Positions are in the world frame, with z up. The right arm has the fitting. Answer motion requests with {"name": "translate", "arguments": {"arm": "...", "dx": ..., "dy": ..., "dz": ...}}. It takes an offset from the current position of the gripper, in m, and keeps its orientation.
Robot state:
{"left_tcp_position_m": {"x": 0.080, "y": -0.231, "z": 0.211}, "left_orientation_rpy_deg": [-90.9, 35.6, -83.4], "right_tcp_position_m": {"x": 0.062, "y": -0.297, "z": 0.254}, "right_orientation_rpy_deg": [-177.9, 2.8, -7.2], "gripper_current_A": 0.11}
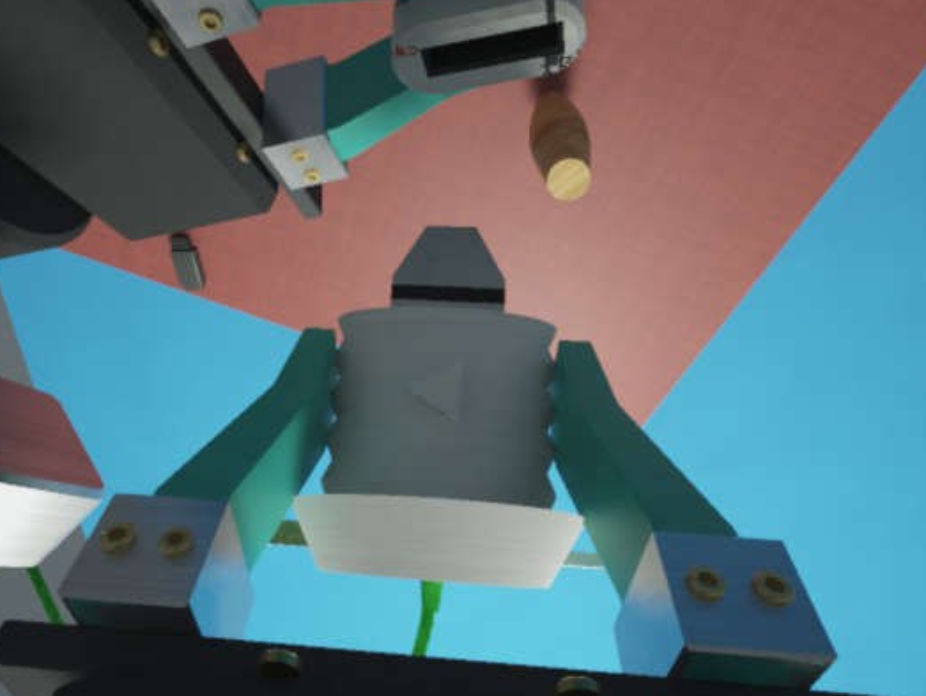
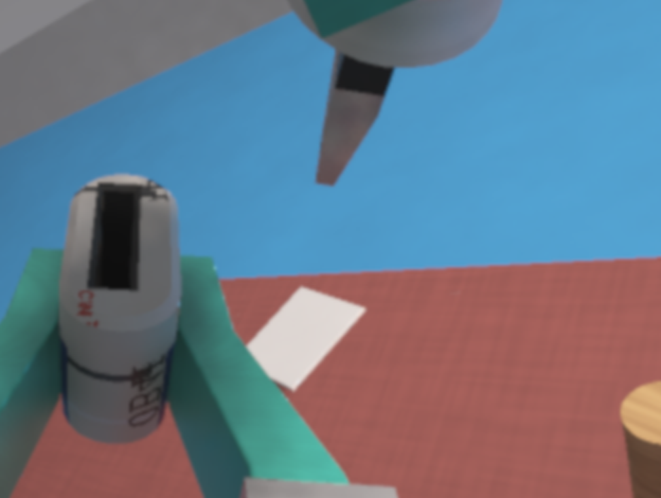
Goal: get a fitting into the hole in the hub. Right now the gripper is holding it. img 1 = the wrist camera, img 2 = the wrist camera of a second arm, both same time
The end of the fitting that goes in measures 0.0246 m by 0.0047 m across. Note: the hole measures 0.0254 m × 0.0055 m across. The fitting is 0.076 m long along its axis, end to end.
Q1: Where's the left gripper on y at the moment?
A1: -0.231

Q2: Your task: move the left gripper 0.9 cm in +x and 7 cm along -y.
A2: {"name": "translate", "arguments": {"arm": "left", "dx": 0.009, "dy": -0.070, "dz": 0.000}}
